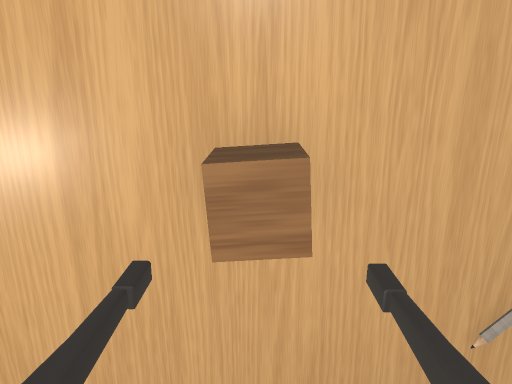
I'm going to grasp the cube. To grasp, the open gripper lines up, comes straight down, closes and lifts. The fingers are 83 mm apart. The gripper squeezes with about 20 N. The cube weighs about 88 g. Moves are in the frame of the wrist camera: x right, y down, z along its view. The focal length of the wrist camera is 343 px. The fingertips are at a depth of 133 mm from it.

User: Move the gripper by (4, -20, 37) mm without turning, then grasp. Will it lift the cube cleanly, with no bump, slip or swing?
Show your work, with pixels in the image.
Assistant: Open fingertips: (182, 213) and (350, 215)
Their height above the table: 55 mm
Way in: clear.
Between the pads: nothing. They close 3 mm short of it.
Answer: No.
